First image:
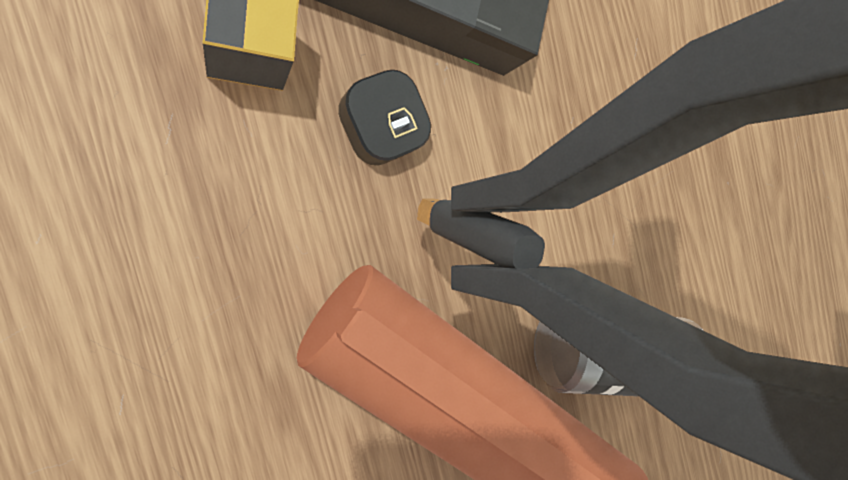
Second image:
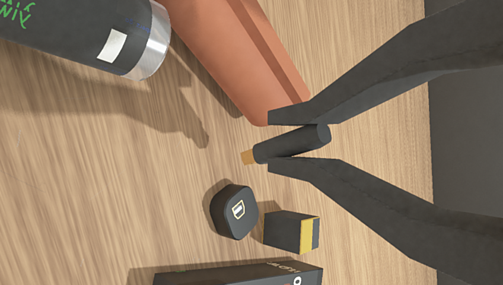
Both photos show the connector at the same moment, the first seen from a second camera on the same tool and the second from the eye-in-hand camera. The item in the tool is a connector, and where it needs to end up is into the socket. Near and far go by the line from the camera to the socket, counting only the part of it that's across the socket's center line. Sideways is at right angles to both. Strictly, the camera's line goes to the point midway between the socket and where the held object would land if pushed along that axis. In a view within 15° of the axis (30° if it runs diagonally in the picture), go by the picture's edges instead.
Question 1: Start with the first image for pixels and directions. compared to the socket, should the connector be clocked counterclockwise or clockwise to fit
counterclockwise
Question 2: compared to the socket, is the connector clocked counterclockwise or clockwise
clockwise
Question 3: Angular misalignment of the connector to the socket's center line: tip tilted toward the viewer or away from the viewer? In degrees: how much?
1° toward
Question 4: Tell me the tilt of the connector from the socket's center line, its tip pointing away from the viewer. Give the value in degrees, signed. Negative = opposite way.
-1
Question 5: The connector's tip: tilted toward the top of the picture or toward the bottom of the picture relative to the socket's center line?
Up
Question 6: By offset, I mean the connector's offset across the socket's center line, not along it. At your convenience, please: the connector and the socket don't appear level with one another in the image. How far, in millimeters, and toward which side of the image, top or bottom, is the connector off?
Toward the bottom, 31.1 mm
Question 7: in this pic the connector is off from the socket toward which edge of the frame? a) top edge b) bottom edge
b
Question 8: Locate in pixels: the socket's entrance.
(401, 121)
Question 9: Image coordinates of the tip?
(428, 209)
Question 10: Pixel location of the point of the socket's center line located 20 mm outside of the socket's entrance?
(421, 108)
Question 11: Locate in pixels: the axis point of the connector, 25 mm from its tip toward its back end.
(467, 226)
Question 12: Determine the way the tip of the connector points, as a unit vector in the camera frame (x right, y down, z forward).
[-0.47, -0.25, 0.85]
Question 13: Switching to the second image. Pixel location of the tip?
(246, 158)
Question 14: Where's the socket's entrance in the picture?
(239, 210)
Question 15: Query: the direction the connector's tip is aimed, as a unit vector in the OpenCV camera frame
[-0.64, 0.25, 0.72]
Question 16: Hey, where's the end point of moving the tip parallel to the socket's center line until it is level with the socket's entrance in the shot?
(232, 158)
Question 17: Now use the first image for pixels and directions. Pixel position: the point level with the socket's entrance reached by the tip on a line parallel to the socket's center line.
(417, 211)
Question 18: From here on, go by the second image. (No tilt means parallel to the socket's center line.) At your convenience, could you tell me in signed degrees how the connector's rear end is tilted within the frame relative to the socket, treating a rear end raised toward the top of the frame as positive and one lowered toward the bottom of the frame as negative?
+13°
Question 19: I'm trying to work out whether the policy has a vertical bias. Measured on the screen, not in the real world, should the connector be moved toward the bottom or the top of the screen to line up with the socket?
Bottom
